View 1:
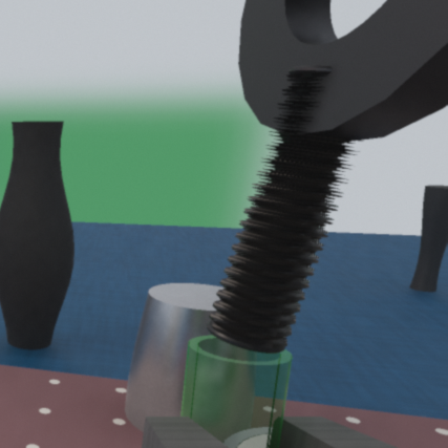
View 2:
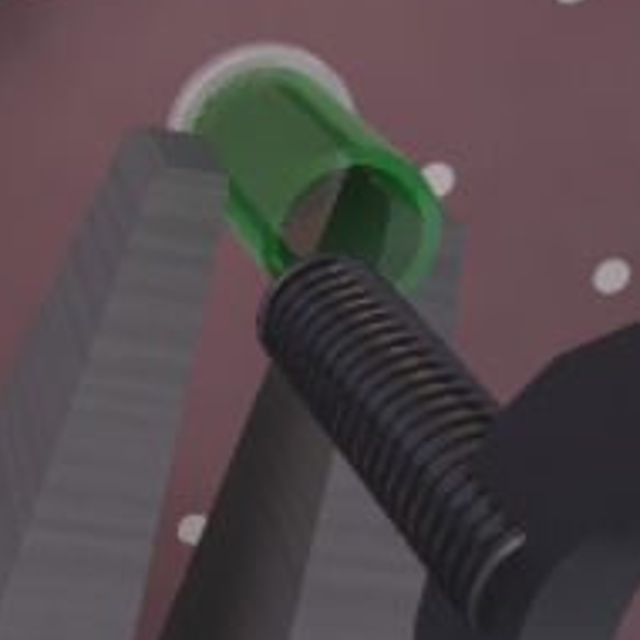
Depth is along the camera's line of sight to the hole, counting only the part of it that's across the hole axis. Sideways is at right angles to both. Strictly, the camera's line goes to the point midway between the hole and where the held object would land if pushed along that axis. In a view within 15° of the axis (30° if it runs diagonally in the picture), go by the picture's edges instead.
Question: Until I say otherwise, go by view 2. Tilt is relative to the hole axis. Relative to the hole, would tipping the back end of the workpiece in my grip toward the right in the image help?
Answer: No

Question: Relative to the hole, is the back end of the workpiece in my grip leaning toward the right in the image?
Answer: Yes

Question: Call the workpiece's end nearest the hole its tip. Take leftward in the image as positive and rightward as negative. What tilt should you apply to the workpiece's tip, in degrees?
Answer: -7.1°

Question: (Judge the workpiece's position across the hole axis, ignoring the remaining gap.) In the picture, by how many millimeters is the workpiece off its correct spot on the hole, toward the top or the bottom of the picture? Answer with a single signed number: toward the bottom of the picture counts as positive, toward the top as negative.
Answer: +4.4 mm

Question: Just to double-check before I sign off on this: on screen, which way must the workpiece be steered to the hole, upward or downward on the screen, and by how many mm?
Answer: Upward, 4.4 mm

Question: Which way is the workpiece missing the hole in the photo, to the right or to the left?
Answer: It's missing it to the left.

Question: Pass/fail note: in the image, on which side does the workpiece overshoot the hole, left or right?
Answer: Left

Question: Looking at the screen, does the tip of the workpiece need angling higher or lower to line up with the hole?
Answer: Lower

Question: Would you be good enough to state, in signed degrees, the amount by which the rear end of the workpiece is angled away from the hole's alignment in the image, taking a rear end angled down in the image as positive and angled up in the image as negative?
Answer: +7.6°

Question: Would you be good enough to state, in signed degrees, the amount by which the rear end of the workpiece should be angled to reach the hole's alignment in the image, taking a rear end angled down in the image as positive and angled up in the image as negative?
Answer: -7.6°
